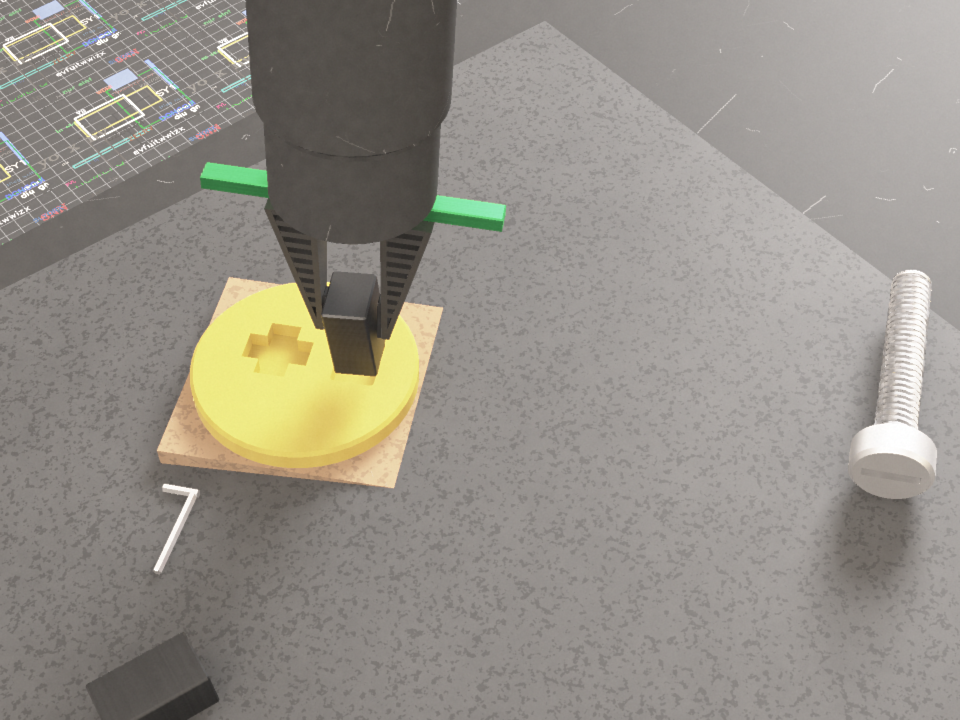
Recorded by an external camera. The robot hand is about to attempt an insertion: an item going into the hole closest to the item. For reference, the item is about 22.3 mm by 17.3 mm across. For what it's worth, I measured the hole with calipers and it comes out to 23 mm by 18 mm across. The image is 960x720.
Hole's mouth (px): [357, 361]
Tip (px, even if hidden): [361, 353]
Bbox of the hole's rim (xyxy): [329, 336, 386, 386]
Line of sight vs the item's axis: 38°
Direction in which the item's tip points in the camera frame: [0.06, 0.60, 0.80]
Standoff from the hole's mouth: 12 mm
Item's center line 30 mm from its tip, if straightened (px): [356, 302]
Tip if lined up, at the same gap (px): [356, 341]
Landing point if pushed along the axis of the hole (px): [362, 372]
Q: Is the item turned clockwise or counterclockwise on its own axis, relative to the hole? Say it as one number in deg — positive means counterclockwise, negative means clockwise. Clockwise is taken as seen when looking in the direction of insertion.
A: 2
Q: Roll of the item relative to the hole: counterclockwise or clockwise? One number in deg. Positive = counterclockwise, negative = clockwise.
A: 2
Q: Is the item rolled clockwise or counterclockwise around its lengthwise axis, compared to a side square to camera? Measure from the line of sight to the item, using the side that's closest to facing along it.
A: Clockwise
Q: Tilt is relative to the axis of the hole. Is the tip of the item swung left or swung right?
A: It's swung right.
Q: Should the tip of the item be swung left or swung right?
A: It should be swung left.
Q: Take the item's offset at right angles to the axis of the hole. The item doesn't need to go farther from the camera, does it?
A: Yes, it does.
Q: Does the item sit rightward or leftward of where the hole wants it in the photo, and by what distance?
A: Rightward, 2 mm
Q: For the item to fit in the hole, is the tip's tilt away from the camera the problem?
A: Yes
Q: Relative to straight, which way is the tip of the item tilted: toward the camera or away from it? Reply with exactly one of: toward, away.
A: away
